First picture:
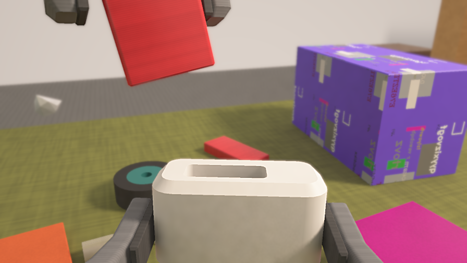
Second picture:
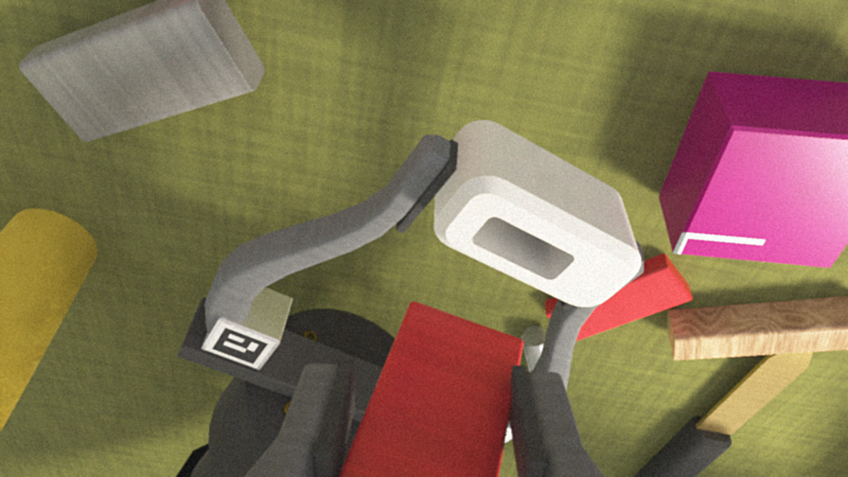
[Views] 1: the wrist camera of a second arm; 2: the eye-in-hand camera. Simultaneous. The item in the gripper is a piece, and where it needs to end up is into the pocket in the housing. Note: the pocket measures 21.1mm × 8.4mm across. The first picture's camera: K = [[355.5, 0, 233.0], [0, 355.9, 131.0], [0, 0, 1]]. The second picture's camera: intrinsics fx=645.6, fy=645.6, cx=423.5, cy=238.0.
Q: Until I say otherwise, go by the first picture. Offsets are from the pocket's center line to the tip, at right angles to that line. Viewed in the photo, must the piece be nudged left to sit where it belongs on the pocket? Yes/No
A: No
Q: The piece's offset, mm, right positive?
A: -12.8 mm
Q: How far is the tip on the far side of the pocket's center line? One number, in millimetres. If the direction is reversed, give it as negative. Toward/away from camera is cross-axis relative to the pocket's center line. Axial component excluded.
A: -2.3
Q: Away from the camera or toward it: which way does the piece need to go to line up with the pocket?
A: away
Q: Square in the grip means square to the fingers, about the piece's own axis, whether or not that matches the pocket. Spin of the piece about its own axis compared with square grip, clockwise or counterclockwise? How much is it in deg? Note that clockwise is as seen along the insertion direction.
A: 12.3 degrees clockwise
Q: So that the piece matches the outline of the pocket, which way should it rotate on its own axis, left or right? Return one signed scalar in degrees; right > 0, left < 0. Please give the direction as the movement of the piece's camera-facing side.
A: -18.2
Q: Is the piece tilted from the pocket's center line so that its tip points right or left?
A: Right
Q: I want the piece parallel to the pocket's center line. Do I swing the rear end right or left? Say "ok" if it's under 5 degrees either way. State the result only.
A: Right
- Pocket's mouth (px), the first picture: (225, 171)
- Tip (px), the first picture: (171, 74)
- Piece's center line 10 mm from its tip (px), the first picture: (159, 30)
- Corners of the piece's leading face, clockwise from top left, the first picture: (130, 83), (208, 63), (214, 65), (130, 87)
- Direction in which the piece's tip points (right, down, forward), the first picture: [0.21, 0.93, 0.31]
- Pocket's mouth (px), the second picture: (523, 249)
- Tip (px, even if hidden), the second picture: (462, 332)
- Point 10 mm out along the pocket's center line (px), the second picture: (527, 284)
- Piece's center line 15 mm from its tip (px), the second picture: (442, 400)
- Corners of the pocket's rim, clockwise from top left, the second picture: (492, 214), (578, 257), (552, 282), (468, 241)
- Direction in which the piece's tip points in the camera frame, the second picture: [0.25, -0.57, 0.78]
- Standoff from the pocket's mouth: 25.0 mm
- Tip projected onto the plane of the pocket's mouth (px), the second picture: (461, 236)
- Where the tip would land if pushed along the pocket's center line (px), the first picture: (175, 175)
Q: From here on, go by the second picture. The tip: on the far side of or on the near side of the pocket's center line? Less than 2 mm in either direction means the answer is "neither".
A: Near side
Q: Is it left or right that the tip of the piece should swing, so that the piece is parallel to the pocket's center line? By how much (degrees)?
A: 11.9 degrees left
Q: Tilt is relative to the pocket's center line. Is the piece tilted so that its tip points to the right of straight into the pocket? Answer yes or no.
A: yes
